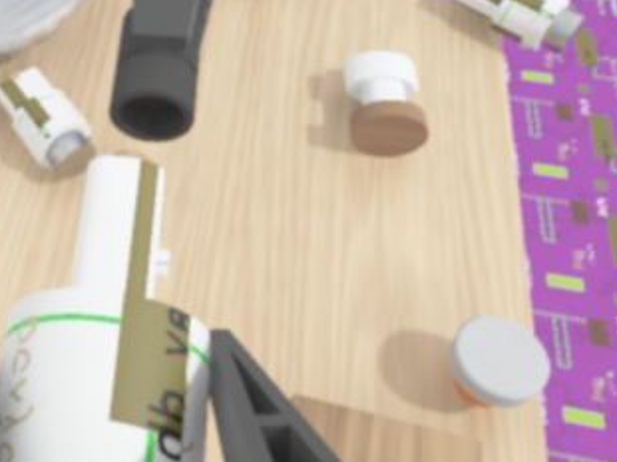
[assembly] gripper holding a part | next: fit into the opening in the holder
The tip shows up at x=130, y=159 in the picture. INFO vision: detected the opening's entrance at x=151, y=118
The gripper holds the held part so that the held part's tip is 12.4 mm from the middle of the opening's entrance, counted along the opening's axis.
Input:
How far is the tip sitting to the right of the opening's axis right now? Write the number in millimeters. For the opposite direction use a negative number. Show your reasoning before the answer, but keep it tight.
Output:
Tip at x=130, y=159, opening at x=151, y=118
Gap along the axis ≈ 12.4 mm
Pushed straight in, it lands at x=138, y=102
Its miss has a component of 14.6 px to the left
Scale that way ≈ 5.73 px/mm
Offset = 14.6 / 5.73 = 2.5 mm
Answer: -2.5

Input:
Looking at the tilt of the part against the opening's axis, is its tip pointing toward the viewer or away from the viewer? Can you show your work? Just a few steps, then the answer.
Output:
If it were straight, the part would be seen about 55° from end-on
It's seen about 57° from end-on
Its back end leans 57 - 55 = 2° away from the viewer, so its tip points toward the viewer
Answer: toward

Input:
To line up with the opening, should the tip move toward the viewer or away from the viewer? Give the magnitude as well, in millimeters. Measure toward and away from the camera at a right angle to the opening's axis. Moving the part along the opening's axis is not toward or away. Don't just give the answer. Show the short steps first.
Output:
Tip at x=130, y=159, opening at x=151, y=118
Gap along the axis ≈ 12.4 mm
Pushed straight in, it lands at x=138, y=102
Its miss has a component of 14.3 px toward the viewer
Scale that way ≈ 3.55 px/mm
Offset = 14.3 / 3.55 = 4.0 mm
Answer: away, 4.0 mm
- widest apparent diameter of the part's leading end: 38 px
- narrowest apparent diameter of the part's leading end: 20 px
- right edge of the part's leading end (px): x=149, y=162
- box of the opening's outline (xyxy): [117, 96, 185, 138]
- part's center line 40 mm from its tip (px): x=100, y=397
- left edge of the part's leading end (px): x=112, y=157
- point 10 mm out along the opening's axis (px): x=145, y=164
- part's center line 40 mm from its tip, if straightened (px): x=100, y=392
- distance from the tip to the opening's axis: 4.8 mm
